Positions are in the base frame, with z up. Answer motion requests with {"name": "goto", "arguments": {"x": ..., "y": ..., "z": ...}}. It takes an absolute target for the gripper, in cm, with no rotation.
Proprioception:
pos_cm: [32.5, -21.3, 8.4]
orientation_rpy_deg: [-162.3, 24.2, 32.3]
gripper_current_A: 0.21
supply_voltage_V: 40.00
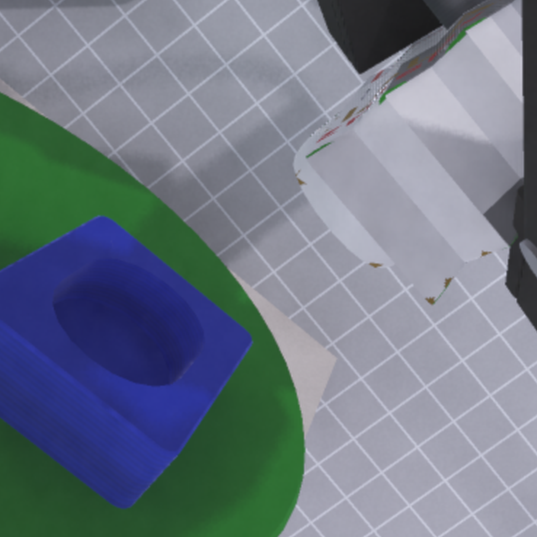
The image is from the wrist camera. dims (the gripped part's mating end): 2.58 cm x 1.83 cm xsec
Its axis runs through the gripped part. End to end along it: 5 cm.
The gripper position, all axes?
[32.5, -21.3, 8.4]
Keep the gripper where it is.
{"name": "goto", "arguments": {"x": 32.5, "y": -21.3, "z": 8.4}}
